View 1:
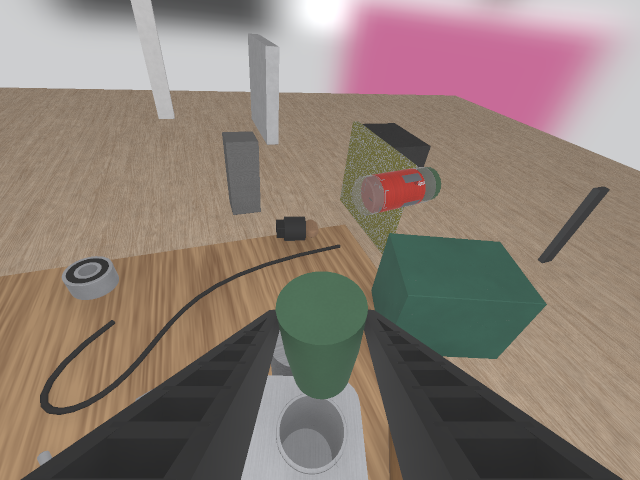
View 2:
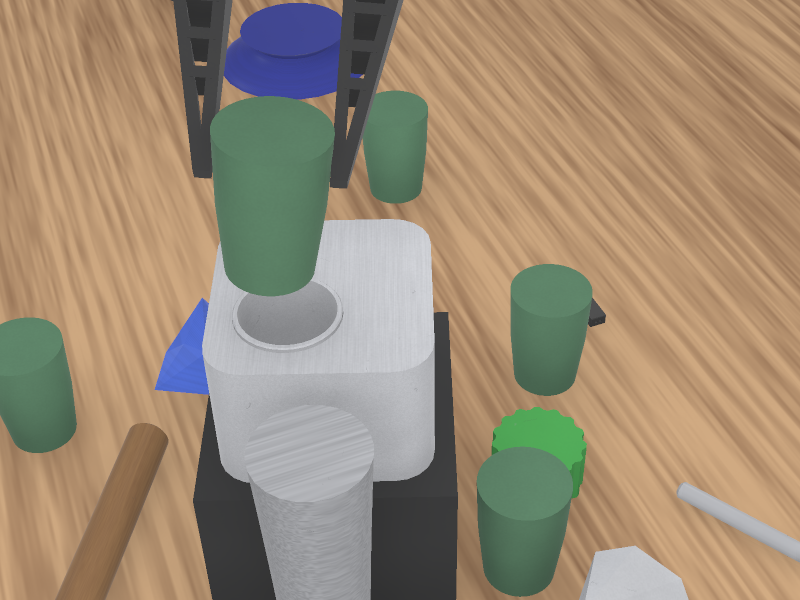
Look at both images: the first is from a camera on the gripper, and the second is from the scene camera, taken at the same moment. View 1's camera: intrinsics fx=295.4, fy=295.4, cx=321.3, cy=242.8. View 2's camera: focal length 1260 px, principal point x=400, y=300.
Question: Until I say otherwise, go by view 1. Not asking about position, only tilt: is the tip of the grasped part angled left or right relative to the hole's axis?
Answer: right

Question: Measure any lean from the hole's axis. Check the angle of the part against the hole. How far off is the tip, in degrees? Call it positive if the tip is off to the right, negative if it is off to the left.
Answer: +5.9°

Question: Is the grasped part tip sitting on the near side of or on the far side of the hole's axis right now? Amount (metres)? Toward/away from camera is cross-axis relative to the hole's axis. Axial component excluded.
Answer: 0.0137 m to the far side

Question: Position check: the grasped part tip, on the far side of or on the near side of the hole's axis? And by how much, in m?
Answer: 0.0137 m to the far side

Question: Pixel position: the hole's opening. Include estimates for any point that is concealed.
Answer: x=312, y=429

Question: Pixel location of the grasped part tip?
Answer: x=321, y=369

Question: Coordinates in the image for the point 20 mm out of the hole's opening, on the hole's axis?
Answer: x=316, y=411

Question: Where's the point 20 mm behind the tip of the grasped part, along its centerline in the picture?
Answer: x=321, y=344

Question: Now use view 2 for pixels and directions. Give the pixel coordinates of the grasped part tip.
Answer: x=269, y=266

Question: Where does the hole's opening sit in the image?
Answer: x=287, y=310

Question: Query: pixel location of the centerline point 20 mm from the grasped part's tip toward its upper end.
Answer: x=271, y=208

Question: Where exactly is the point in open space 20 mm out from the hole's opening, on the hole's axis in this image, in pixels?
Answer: x=281, y=258

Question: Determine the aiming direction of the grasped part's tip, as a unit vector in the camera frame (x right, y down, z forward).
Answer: [-0.08, 0.74, 0.66]

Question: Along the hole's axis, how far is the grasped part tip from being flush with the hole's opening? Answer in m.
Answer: 0.0286 m

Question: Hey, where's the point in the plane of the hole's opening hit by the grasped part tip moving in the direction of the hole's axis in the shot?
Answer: x=278, y=342

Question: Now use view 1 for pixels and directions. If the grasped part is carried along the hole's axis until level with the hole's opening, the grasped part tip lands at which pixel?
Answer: x=315, y=398

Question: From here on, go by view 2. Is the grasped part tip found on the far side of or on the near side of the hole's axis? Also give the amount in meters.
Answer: 0.0133 m to the near side
